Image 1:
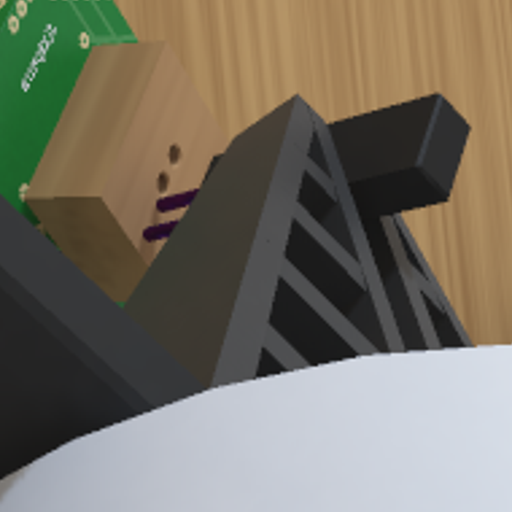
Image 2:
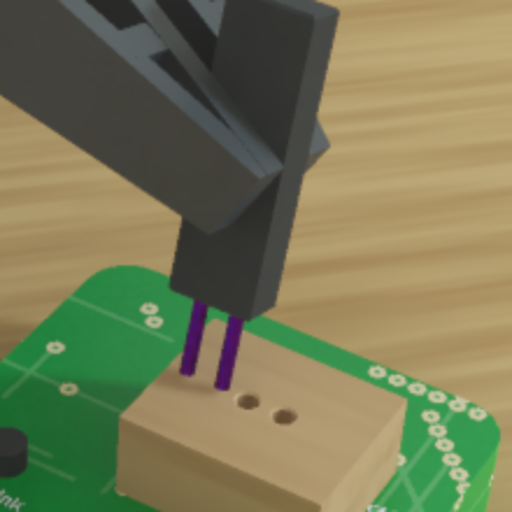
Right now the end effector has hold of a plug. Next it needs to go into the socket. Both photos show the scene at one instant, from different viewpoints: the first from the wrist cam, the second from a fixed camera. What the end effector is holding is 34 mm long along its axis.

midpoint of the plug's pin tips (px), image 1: [154, 220]
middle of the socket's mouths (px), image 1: [169, 169]
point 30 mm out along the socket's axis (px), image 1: [462, 160]
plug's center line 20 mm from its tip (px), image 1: [313, 179]
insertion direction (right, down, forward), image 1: [-0.84, 0.11, 0.53]
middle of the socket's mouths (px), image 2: [265, 407]
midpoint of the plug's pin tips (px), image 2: [204, 380]
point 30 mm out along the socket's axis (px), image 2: [295, 116]
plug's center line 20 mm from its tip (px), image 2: [249, 164]
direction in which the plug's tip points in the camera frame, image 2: [-0.22, 0.88, 0.42]
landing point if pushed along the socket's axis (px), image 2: [204, 383]
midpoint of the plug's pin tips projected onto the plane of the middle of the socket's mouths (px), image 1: [151, 220]

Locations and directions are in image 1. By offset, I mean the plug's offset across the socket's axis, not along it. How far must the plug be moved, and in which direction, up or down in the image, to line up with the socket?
5 mm up

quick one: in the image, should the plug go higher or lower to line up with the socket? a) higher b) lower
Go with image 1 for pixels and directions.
a

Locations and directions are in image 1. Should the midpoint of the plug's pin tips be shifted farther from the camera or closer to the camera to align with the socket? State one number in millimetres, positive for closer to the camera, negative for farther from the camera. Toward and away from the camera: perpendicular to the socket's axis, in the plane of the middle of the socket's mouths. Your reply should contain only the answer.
-4

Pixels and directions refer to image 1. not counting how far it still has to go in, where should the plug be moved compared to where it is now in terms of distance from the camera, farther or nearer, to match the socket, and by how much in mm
farther, 4 mm

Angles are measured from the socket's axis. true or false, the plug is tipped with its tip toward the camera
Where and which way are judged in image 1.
false
